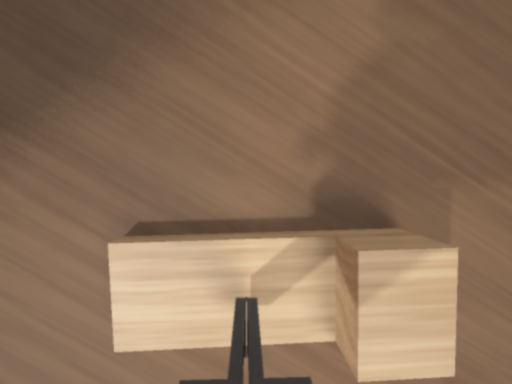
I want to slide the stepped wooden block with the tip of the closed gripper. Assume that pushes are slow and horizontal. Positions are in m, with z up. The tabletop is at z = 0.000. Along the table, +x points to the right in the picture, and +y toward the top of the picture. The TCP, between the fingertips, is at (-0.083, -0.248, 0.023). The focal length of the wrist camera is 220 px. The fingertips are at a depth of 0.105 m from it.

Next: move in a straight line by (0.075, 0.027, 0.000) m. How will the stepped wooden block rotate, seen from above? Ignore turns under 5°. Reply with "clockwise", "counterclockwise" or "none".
none

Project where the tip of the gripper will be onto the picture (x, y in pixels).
(401, 255)

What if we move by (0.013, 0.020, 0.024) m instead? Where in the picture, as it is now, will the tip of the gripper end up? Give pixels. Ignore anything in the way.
(281, 296)

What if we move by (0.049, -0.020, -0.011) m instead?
(338, 335)
